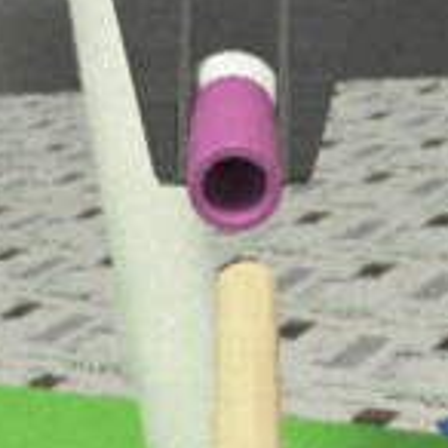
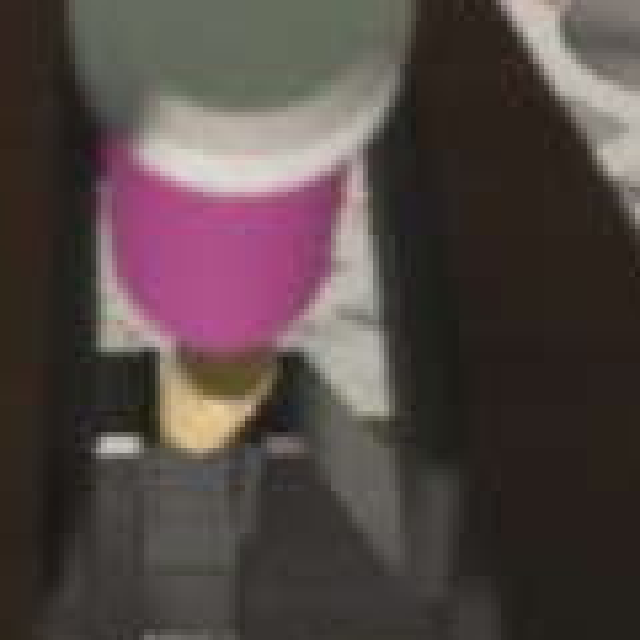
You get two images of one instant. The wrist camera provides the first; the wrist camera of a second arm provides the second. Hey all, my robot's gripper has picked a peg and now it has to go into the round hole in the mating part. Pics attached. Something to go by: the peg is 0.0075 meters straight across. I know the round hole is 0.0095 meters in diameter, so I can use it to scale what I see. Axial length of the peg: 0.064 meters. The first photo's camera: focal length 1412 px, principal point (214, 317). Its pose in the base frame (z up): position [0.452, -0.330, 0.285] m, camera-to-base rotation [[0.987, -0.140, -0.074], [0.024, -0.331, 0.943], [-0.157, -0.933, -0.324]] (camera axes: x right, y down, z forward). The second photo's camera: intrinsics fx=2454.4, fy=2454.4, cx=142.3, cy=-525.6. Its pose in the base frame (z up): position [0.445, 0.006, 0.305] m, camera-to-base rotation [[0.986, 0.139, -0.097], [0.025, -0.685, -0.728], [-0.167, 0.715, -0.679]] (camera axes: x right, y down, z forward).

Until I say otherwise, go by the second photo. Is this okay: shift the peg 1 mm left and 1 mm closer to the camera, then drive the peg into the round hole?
No. Swing the peg's back end 11 degrees closer to the camera, pivoting on its tip. Then make that move, and guide it straight in.
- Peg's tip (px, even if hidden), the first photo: (246, 283)
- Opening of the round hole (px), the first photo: (235, 189)
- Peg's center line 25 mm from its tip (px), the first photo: (247, 420)
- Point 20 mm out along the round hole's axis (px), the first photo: (236, 248)
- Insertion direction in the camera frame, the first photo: [0.00, -0.46, 0.89]
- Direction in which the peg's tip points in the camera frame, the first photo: [0.01, -0.63, 0.78]
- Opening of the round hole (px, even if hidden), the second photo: (220, 237)
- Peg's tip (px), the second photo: (225, 356)
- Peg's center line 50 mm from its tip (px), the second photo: (202, 399)
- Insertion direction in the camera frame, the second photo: [0.00, -0.57, -0.82]
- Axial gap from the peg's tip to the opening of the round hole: 29 mm
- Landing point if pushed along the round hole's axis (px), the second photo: (238, 225)
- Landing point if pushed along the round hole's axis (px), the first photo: (242, 194)

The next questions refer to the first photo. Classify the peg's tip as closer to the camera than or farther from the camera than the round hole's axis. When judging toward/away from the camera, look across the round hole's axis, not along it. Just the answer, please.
Farther

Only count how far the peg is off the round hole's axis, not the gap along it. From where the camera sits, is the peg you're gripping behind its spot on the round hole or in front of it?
Behind

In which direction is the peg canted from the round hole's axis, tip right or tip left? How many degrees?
Right, 1 degree

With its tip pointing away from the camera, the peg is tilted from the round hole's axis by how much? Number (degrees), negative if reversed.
-11

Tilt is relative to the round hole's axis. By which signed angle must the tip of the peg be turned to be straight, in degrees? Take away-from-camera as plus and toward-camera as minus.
+11°
